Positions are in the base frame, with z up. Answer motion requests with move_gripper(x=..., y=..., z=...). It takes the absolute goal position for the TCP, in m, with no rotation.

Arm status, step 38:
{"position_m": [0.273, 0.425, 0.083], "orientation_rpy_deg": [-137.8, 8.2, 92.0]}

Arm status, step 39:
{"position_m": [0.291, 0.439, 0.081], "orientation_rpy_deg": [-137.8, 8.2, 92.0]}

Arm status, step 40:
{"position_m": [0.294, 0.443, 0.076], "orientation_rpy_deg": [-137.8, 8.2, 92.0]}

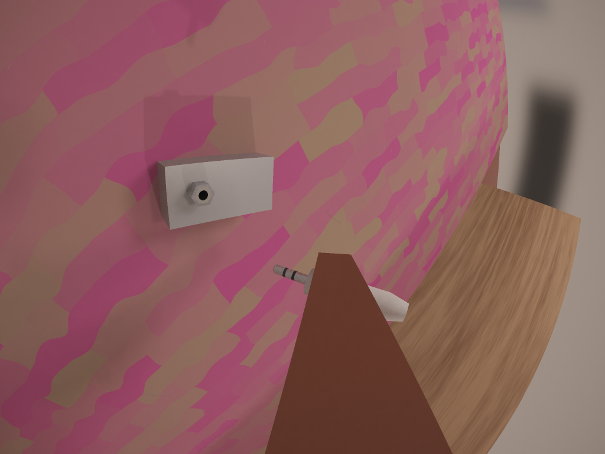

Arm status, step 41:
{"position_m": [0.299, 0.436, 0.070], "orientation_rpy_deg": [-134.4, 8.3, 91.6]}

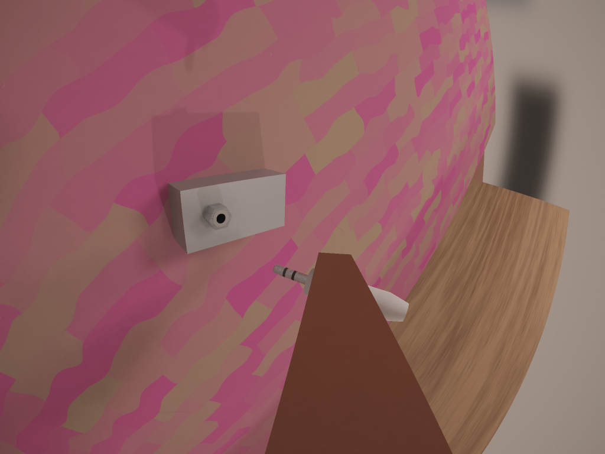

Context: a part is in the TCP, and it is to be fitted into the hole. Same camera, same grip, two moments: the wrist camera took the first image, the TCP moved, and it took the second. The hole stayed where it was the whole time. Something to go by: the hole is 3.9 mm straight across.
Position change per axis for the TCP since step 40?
[0.005, -0.007, -0.006]
